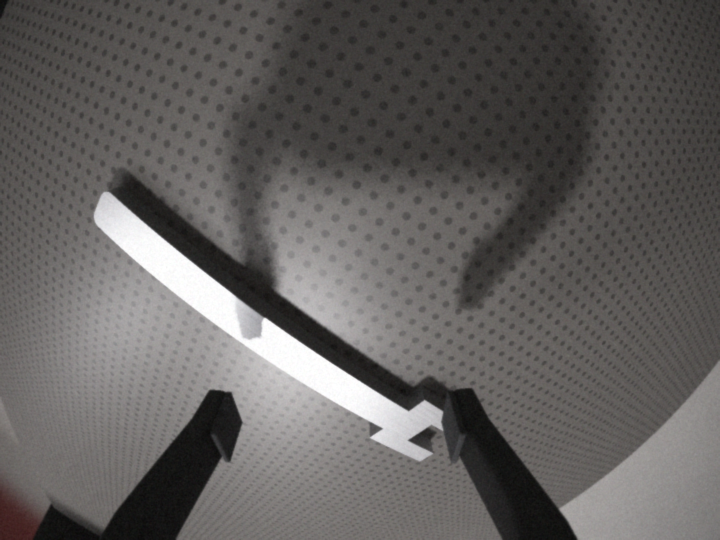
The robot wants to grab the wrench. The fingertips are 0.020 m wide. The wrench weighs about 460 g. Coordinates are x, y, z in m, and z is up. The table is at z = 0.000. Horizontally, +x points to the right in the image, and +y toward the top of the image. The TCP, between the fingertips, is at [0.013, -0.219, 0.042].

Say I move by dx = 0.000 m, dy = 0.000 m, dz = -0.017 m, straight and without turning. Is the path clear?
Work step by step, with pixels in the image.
Path of the gripper's tip: [338, 411] to [340, 383]
Height above the table: 0.042 m to 0.025 m
Nothing is in the way.
Answer: Yes.

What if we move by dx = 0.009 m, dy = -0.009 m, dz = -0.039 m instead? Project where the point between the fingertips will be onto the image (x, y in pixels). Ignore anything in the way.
[360, 365]

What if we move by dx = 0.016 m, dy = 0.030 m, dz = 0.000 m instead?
[381, 354]
